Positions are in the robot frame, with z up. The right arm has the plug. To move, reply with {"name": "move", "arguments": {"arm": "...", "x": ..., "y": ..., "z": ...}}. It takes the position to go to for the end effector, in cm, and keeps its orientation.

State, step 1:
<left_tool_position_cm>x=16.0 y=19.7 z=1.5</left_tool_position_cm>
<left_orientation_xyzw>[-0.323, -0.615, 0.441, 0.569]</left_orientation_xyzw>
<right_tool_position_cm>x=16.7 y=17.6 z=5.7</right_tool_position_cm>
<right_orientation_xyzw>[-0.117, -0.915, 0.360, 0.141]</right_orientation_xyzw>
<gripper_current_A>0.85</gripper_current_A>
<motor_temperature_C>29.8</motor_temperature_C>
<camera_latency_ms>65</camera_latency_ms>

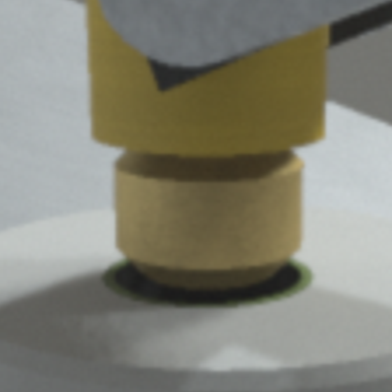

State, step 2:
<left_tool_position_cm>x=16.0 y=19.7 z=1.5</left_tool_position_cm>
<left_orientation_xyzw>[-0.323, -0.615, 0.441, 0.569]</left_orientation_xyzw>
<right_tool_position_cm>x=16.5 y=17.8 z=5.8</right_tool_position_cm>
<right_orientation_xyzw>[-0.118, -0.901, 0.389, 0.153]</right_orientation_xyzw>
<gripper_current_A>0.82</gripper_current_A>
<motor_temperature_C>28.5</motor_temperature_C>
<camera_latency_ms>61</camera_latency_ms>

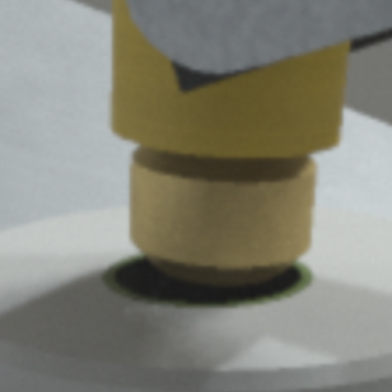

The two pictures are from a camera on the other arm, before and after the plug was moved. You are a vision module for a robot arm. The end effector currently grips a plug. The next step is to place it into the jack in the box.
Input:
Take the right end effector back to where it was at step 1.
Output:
{"name": "move", "arguments": {"arm": "right", "x": 16.7, "y": 17.6, "z": 5.7}}
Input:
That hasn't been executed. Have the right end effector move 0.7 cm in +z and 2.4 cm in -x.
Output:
{"name": "move", "arguments": {"arm": "right", "x": 14.1, "y": 17.8, "z": 6.5}}
